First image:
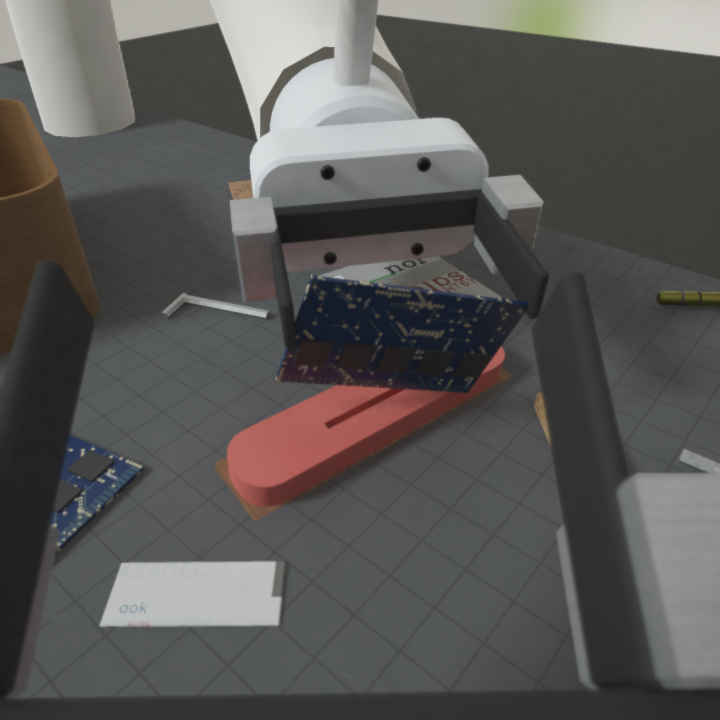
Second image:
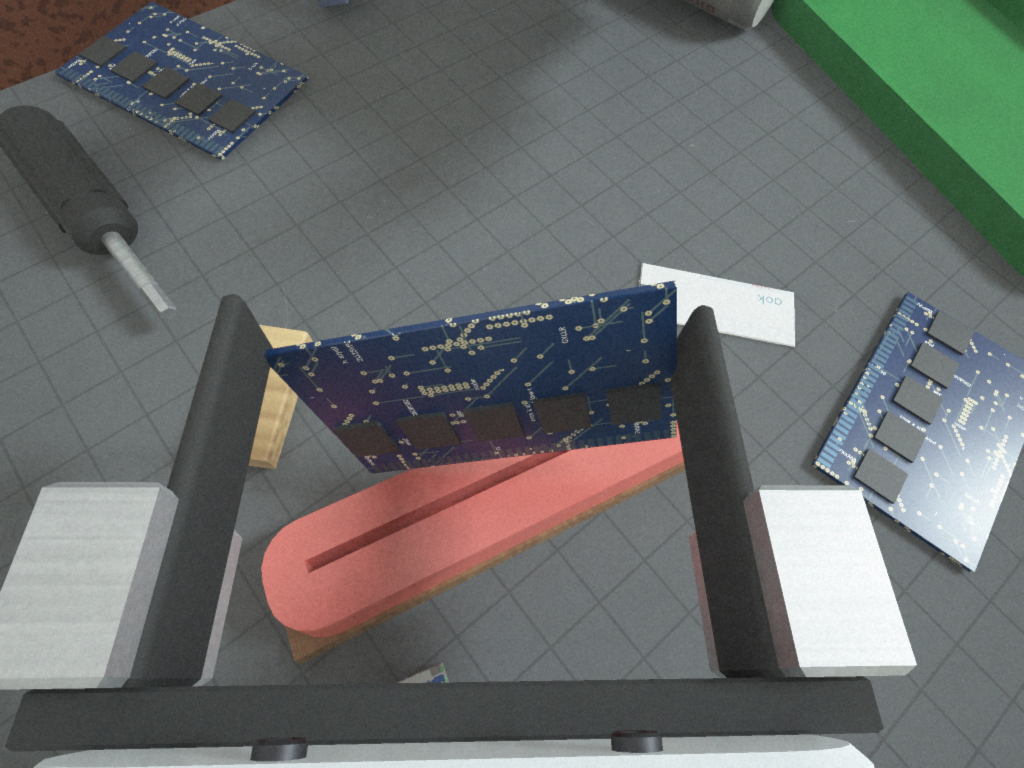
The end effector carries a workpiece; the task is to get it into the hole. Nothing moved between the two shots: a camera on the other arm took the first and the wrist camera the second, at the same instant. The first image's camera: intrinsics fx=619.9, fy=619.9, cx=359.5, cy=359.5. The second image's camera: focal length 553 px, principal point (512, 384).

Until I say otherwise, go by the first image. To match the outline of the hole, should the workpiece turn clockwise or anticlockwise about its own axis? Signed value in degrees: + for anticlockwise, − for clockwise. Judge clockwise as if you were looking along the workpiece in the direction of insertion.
25

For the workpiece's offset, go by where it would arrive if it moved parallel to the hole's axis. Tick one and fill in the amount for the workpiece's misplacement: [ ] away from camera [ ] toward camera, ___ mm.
Toward camera, 11 mm

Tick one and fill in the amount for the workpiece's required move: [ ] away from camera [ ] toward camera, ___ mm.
Away from camera, 11 mm

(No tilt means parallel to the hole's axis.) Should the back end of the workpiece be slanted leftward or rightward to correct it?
It should be slanted leftward.

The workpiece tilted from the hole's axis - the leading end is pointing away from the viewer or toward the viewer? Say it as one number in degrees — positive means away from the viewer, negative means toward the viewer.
1

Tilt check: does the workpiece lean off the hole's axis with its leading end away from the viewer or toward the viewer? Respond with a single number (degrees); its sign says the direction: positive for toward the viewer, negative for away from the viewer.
-1
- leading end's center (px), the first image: (376, 386)
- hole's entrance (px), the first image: (407, 384)
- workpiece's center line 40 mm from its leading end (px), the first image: (421, 303)
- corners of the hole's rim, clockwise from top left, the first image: (323, 423), (475, 345), (480, 350), (328, 429)
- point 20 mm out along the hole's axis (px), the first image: (414, 343)
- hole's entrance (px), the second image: (457, 496)
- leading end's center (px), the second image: (516, 453)
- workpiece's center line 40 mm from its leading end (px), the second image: (463, 340)
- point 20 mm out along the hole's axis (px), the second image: (449, 463)
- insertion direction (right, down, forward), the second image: [0.00, 0.51, 0.86]
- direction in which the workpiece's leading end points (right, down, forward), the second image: [0.23, 0.58, 0.78]
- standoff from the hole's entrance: 8 mm
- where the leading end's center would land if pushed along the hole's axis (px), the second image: (516, 467)
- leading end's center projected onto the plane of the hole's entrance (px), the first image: (374, 402)
